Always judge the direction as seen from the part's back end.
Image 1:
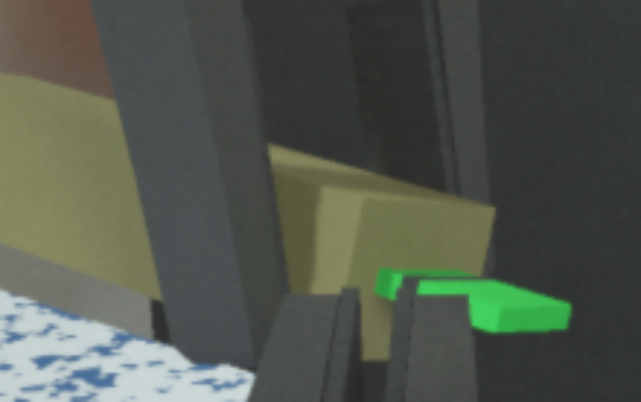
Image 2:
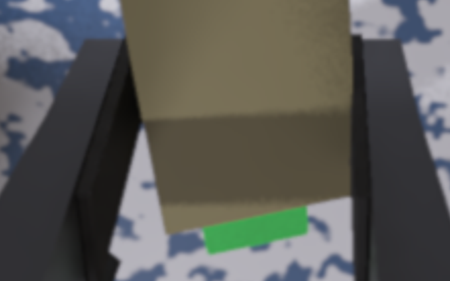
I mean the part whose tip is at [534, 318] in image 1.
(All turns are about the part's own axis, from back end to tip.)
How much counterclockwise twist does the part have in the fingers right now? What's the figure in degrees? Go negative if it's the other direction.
13.6
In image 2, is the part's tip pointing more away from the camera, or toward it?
Away
